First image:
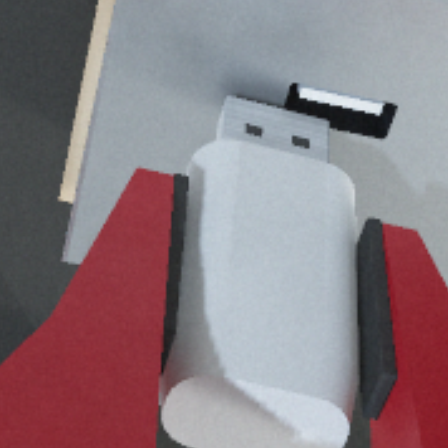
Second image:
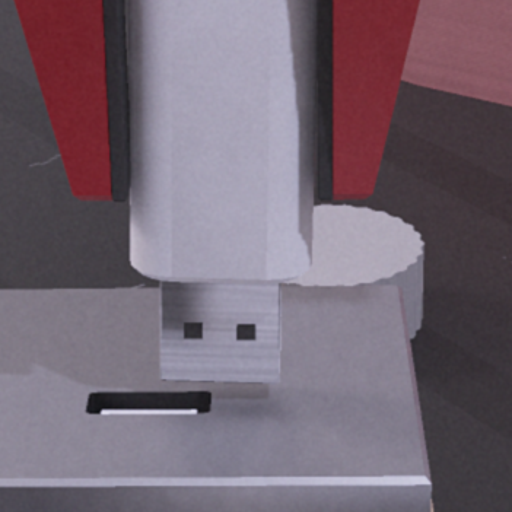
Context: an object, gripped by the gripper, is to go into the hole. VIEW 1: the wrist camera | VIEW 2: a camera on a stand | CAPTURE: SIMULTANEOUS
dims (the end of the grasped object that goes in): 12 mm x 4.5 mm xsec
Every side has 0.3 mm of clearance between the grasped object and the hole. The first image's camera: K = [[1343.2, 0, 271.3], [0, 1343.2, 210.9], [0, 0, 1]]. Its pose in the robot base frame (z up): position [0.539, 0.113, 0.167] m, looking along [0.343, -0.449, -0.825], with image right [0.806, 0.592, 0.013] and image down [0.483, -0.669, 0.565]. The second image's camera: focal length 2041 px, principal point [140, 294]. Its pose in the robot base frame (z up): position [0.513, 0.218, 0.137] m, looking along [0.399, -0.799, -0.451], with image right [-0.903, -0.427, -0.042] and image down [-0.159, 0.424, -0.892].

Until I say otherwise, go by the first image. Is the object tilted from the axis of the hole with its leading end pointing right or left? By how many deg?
Right, 2 degrees
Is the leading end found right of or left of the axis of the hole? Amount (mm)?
Left, 7 mm
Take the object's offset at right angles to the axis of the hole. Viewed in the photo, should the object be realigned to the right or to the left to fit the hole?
Right
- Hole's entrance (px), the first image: [339, 111]
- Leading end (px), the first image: [273, 122]
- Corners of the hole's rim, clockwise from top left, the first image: [291, 81], [398, 104], [385, 140], [280, 117]
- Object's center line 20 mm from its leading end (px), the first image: [266, 234]
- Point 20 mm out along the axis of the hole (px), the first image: [346, 221]
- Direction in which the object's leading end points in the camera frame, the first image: [0.03, -0.62, 0.79]
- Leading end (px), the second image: [220, 374]
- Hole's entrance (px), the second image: [148, 402]
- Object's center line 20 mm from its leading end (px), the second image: [222, 188]
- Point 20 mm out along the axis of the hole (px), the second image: [141, 217]
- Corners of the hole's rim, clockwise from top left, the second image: [89, 392], [211, 391], [210, 413], [84, 414]
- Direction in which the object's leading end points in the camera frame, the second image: [0.01, 0.92, 0.39]
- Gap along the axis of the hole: 2 mm
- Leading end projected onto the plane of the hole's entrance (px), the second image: [220, 393]
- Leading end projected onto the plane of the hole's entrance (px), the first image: [273, 112]
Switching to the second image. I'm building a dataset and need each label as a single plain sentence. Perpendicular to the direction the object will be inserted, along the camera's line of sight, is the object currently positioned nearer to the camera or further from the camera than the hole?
It is positioned further from the camera.
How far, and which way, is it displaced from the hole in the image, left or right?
7 mm right
